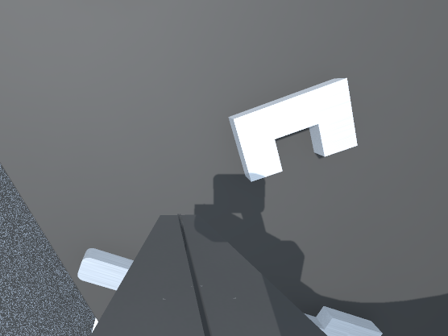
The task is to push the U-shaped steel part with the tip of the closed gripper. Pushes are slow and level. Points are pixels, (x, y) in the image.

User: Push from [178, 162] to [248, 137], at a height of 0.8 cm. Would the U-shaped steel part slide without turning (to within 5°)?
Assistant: Yes
